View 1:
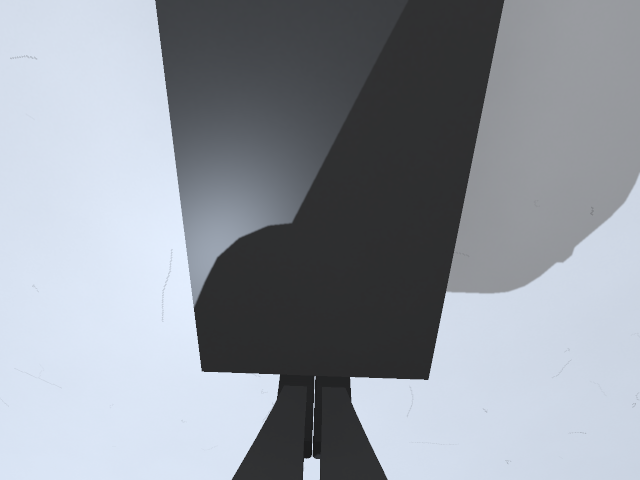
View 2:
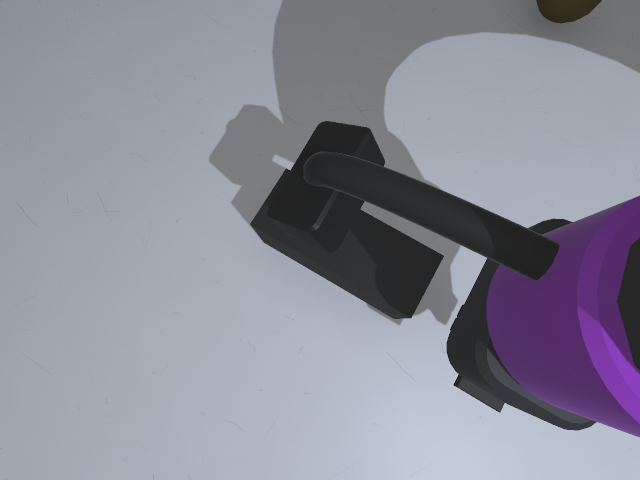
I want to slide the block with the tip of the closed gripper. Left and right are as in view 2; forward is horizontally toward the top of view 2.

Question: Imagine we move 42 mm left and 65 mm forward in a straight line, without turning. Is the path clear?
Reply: No.
